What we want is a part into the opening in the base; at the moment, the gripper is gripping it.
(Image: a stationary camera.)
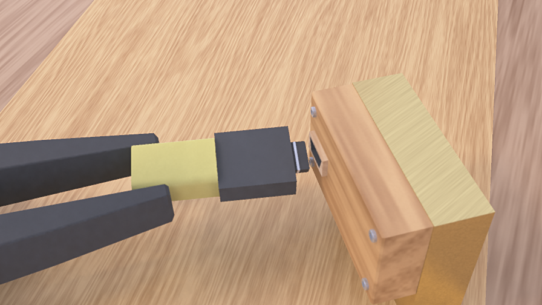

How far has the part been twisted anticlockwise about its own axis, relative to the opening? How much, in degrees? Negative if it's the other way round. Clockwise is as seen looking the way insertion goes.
-11

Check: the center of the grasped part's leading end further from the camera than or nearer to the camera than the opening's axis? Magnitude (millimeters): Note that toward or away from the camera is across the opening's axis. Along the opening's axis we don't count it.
6.3 mm further

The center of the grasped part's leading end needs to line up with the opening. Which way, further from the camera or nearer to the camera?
nearer

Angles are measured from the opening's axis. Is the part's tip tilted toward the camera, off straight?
Yes.

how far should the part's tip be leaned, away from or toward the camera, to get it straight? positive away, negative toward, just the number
+6°

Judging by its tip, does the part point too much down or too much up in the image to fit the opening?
down

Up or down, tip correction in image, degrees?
Up 6°
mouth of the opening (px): (315, 153)
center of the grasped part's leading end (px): (307, 158)
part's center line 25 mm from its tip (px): (244, 164)
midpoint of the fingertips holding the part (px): (166, 175)
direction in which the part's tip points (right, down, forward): [0.99, -0.10, 0.06]
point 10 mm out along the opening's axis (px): (290, 159)
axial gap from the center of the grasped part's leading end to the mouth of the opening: 2.1 mm
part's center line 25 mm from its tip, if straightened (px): (246, 171)
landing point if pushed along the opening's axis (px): (312, 157)
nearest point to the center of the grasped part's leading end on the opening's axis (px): (310, 154)
